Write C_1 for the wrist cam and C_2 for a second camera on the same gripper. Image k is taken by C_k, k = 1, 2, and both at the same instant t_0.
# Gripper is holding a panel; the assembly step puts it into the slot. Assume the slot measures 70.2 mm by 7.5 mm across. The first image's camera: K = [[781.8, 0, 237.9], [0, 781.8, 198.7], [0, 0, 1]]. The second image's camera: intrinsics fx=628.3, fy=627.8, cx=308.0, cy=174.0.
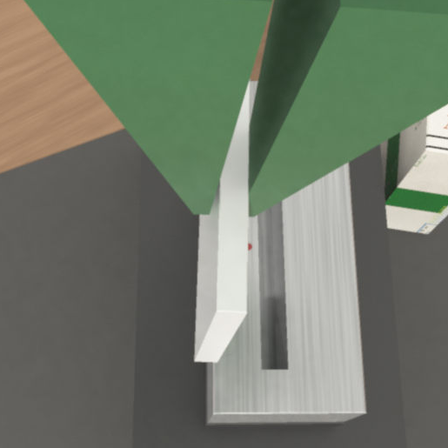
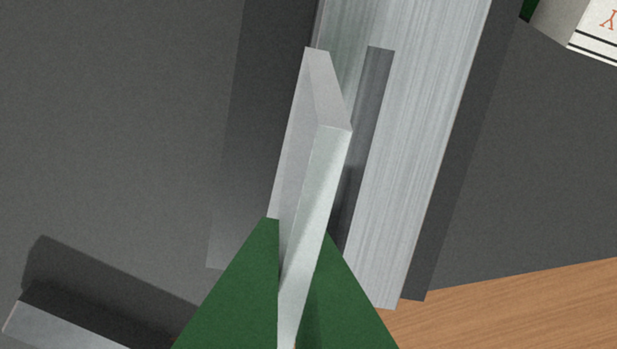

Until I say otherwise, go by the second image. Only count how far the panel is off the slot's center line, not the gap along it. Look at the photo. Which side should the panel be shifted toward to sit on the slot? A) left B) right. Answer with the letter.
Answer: B
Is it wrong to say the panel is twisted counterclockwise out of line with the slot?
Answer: Yes
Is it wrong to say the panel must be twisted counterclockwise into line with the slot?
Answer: No
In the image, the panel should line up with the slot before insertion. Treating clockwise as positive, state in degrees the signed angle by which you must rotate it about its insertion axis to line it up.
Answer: -2.0°
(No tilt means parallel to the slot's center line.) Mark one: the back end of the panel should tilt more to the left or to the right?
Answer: left
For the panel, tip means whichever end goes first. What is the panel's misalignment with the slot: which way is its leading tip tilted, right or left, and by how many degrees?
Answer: Left, 2.2 degrees
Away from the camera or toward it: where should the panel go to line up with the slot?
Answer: Away from it
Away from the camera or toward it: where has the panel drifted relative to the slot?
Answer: Toward it
